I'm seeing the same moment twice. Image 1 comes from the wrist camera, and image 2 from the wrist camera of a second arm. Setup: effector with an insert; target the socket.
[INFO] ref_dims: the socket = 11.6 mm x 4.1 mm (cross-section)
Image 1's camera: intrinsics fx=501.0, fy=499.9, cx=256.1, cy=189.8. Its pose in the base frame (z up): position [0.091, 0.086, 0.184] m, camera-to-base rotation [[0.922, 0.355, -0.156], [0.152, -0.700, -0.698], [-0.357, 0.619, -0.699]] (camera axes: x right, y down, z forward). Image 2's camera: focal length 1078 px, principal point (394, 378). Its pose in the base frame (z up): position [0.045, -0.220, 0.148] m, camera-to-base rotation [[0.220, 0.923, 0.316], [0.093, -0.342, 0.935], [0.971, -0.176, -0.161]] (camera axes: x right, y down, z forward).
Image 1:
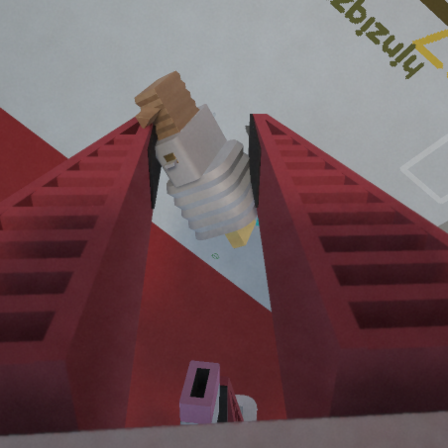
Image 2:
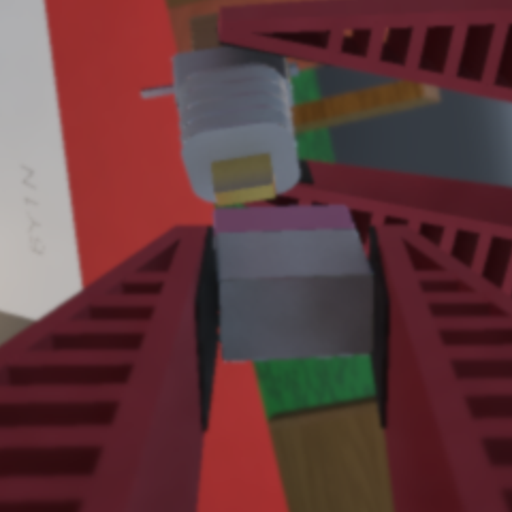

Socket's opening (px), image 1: (200, 382)
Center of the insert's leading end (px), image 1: (245, 235)
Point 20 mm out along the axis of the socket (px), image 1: (199, 338)
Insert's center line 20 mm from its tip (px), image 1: (210, 177)
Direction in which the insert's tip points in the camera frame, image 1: [0.45, 0.81, 0.37]
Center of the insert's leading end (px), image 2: (245, 195)
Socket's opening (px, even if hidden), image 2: (281, 243)
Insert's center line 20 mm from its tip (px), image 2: (236, 118)
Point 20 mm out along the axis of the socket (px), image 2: (271, 195)
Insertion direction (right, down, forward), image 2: [0.17, 0.47, -0.87]
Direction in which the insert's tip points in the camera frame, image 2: [0.16, 0.84, -0.52]
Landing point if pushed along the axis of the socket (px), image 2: (266, 332)
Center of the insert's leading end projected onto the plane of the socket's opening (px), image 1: (239, 380)
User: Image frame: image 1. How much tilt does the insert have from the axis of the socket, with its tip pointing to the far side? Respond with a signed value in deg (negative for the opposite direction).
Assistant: -6
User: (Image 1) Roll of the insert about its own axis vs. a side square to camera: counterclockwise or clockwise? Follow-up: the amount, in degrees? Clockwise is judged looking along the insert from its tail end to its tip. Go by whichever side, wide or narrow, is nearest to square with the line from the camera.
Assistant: Clockwise, 32°
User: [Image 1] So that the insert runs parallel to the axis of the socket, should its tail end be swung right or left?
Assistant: Right
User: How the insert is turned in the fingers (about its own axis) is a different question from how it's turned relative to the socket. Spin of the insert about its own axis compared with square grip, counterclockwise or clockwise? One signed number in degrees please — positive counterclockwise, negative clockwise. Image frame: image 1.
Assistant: -23
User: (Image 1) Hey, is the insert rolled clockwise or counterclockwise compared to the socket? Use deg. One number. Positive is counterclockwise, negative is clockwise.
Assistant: -10
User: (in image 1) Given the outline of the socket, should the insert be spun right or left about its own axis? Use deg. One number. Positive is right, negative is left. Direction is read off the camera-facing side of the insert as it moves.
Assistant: +10
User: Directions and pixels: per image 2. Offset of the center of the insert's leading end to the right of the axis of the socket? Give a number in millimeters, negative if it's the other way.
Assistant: -4.2
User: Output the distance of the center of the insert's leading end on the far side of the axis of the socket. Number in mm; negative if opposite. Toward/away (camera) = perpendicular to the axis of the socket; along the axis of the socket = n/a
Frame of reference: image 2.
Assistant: +12.6
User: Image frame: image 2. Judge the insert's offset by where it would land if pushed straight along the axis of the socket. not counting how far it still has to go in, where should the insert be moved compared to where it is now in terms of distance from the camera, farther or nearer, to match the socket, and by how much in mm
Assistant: nearer, 12.6 mm
